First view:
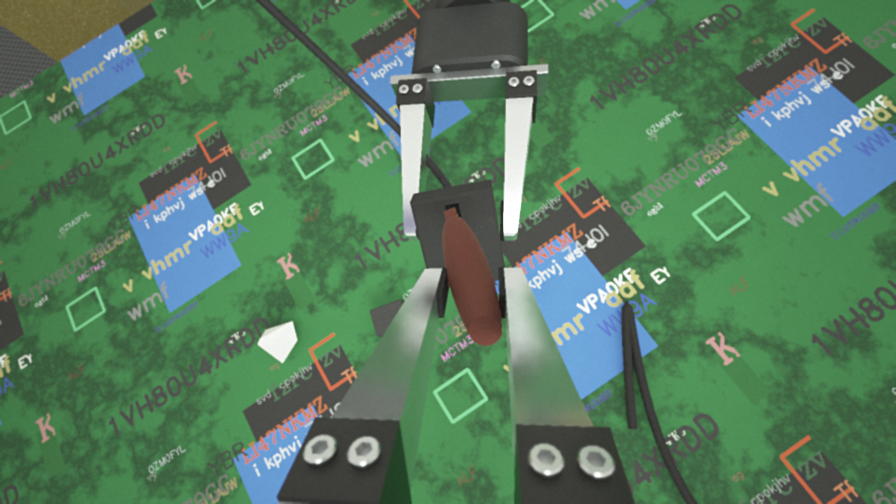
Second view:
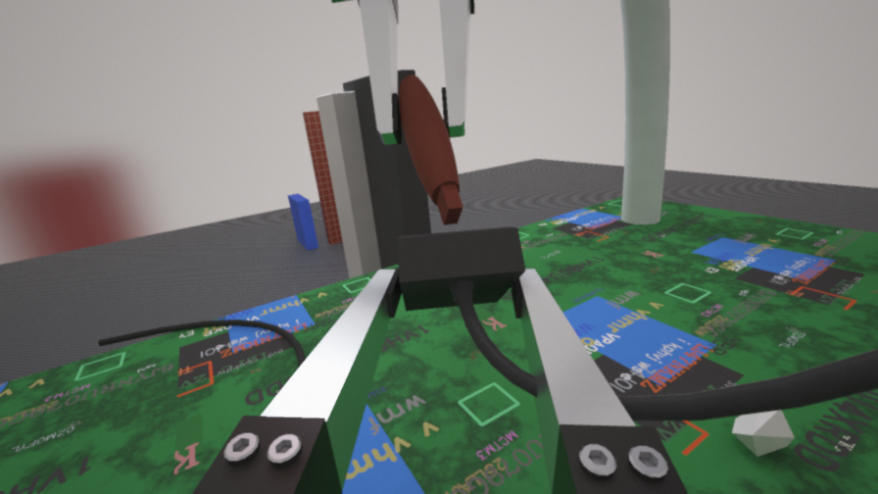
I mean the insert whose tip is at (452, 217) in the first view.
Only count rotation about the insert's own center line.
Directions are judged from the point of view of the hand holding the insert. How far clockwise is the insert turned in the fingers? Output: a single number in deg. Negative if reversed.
-16.3
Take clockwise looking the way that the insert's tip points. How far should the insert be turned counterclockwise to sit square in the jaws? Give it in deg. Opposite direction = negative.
-16.3
